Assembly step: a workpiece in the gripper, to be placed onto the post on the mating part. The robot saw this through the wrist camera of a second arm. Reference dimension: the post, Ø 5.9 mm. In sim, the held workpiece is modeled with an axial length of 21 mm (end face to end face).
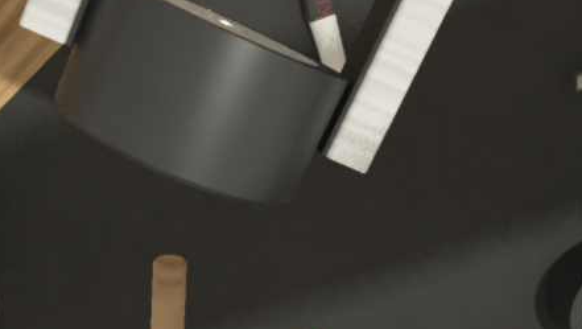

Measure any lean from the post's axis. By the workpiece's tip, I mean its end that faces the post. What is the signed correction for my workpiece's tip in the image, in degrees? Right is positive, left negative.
21°
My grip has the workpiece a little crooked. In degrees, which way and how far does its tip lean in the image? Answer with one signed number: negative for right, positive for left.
21°
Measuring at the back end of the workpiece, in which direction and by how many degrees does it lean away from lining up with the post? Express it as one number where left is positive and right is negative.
-21°
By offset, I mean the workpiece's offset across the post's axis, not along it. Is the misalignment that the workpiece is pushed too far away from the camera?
No
